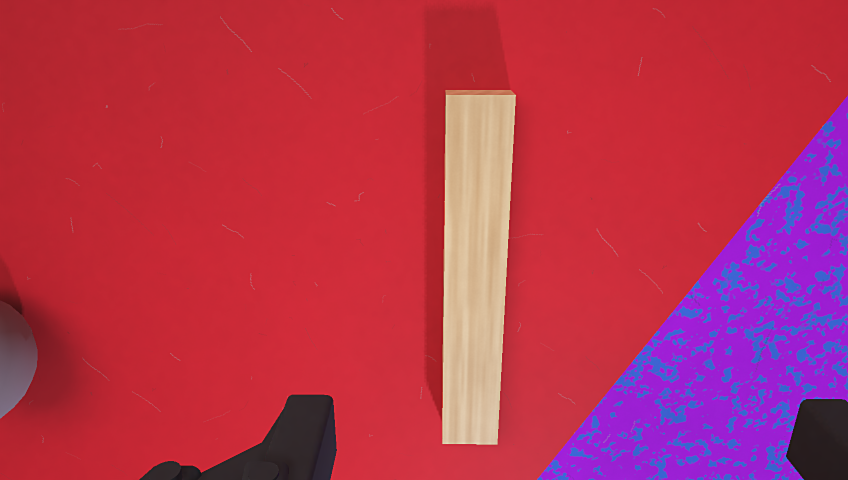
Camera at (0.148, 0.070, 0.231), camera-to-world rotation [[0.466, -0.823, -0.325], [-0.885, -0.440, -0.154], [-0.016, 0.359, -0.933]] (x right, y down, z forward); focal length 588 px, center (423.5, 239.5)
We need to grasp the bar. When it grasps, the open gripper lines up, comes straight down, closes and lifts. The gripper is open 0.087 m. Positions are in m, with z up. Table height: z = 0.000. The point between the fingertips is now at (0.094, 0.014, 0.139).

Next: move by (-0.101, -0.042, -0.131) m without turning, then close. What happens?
It's held firmly, and lifts cleanly.

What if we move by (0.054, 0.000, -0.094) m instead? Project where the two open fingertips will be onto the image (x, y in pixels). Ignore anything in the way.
(454, 103) and (735, 104)

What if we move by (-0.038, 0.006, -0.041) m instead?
(281, 418) and (597, 421)

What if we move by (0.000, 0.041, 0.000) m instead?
(130, 336) and (611, 339)
